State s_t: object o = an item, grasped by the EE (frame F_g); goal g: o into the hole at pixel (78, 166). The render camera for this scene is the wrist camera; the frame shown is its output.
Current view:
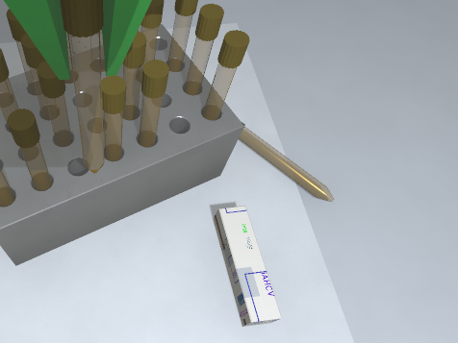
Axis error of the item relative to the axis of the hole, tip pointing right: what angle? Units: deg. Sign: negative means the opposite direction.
0
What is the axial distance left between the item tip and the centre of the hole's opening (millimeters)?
24.8 mm
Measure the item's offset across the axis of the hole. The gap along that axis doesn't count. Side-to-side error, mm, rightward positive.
8.6 mm
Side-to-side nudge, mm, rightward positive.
-8.6 mm
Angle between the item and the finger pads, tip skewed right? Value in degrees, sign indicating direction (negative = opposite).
-1
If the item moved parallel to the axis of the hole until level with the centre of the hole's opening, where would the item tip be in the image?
(96, 194)
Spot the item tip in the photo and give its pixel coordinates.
(94, 171)
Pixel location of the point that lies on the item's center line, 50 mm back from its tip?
(89, 102)
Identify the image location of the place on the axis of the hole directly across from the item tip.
(74, 140)
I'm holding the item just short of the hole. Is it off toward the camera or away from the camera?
It's off toward the camera.
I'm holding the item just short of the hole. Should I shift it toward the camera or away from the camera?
I should shift it away from the camera.
